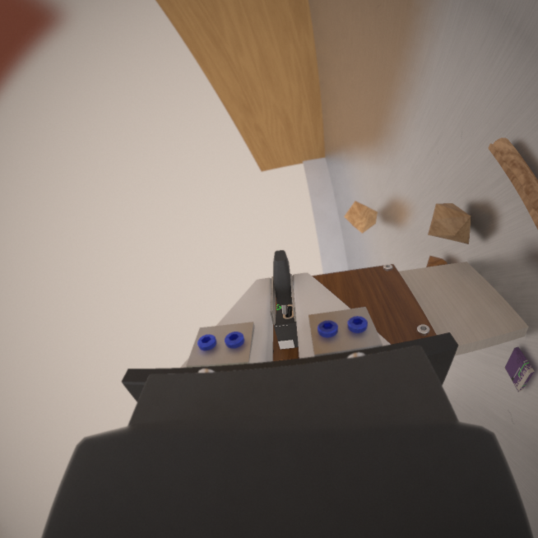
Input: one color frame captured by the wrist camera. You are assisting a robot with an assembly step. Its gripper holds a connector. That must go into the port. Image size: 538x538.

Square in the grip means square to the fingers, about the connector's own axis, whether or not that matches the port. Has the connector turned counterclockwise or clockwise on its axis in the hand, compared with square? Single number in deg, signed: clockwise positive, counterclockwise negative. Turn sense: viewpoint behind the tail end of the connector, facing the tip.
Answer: 0
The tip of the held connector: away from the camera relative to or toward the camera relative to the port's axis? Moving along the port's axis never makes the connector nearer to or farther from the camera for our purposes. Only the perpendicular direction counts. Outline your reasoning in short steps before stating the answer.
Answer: Tip at (284, 308), port at (288, 311)
Gap along the axis ≈ 3.6 mm
Pushed straight in, it lands at (286, 314)
Its miss has a component of 2.5 px toward the camera
Scale that way ≈ 1.29 px/mm
Offset = 2.5 / 1.29 = 1.9 mm
Final answer: toward
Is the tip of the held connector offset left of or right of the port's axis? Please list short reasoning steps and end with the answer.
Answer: Tip at (284, 308), port at (288, 311)
Gap along the axis ≈ 3.6 mm
Pushed straight in, it lands at (286, 314)
Its miss has a component of 3.0 px left
Scale that way ≈ 2.24 px/mm
Offset = 3.0 / 2.24 = 1.3 mm
Final answer: left
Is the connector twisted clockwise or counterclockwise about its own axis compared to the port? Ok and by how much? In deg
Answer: 5 degrees counterclockwise
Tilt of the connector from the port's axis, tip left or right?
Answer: left
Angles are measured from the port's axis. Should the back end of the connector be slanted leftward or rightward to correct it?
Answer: It should be slanted leftward.
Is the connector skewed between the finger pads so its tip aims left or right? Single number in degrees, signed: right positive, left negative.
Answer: -4
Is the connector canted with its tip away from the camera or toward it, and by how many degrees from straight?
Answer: Tip away from the camera, 10°
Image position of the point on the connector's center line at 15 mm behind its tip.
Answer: (282, 281)
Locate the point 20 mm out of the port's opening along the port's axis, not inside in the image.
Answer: (279, 272)
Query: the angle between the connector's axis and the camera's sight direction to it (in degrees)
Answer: 46
